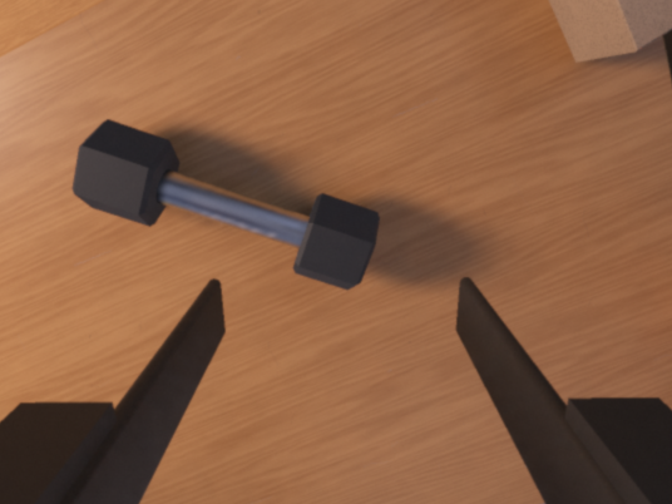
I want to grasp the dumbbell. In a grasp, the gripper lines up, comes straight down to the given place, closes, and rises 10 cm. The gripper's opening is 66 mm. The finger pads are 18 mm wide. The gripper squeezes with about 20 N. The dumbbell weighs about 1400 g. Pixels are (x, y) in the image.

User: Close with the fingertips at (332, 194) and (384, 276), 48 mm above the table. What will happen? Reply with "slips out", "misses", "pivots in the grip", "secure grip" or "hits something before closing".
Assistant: slips out
